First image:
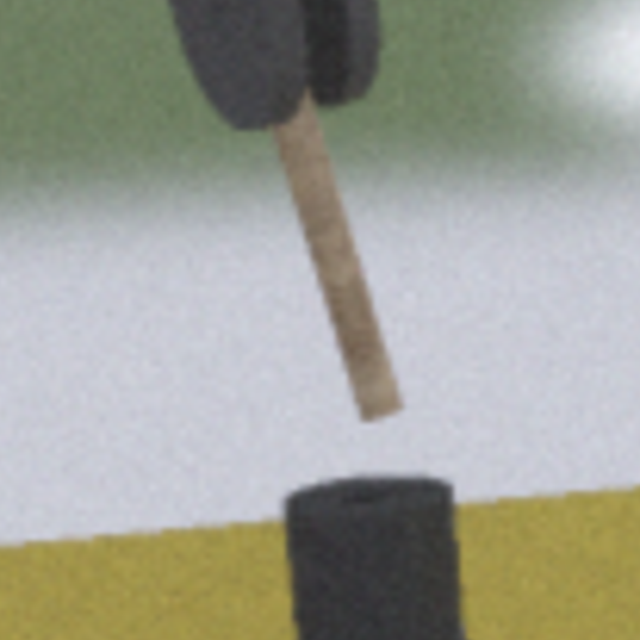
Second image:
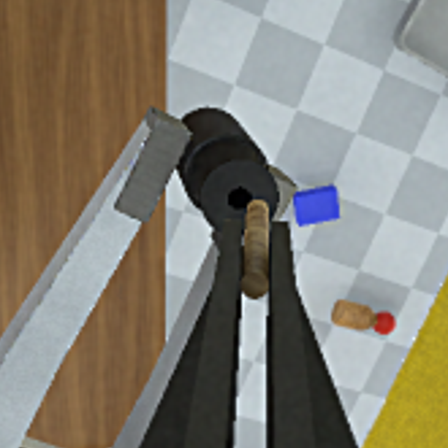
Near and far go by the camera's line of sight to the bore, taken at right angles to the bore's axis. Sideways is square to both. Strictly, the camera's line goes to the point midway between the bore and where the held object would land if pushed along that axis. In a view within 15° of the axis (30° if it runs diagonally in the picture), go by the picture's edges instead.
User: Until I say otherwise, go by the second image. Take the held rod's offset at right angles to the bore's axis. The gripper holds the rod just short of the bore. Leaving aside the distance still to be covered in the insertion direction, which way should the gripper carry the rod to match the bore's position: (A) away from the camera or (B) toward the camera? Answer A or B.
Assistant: B
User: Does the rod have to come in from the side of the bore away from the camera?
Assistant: Yes
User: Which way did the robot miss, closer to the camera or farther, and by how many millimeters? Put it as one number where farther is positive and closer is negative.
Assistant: +1.4 mm
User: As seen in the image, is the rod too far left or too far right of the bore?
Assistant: Too far right
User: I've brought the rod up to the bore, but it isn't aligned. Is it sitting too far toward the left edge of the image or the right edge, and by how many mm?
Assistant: The right edge, 1.9 mm
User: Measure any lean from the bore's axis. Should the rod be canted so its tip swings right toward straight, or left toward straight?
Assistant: Left
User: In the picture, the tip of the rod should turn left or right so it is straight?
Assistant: left
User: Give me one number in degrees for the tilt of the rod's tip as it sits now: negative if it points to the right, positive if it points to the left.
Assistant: -8°
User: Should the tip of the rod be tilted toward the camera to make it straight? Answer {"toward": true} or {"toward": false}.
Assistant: {"toward": true}
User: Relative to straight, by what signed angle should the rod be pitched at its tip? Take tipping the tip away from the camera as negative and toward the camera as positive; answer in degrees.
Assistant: +9°
